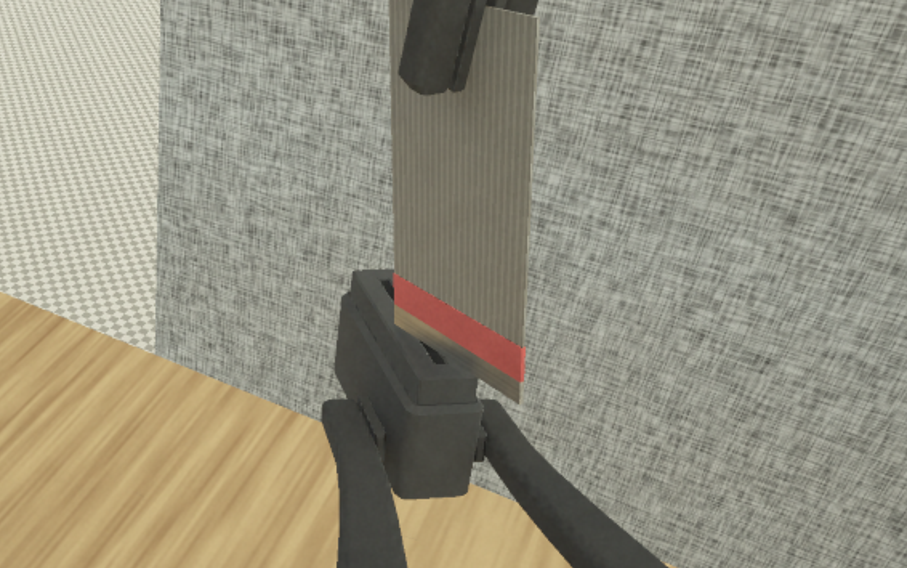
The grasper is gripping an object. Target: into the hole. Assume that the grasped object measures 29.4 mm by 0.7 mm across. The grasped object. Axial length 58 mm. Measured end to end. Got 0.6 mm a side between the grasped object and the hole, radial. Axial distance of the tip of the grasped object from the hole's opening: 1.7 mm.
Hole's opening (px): [410, 317]
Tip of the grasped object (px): [454, 360]
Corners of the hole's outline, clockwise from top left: [378, 278], [388, 278], [446, 363], [435, 363]
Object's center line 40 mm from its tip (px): [456, 127]
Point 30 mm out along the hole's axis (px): [432, 158]
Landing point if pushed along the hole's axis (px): [452, 369]
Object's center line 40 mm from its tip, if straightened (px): [493, 124]

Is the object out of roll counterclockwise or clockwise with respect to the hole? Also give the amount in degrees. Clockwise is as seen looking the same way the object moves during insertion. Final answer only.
Counterclockwise, 20 deg

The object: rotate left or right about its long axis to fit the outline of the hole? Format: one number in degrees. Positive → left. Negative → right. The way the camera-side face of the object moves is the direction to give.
20

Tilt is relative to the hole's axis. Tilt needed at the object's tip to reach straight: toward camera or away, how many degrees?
Toward, 3°

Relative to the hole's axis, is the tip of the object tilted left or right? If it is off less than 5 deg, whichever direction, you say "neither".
Right

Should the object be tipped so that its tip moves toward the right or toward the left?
Its tip should move toward the left.

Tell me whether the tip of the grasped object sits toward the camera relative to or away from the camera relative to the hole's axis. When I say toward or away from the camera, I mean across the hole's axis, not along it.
Toward

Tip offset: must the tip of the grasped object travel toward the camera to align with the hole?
No
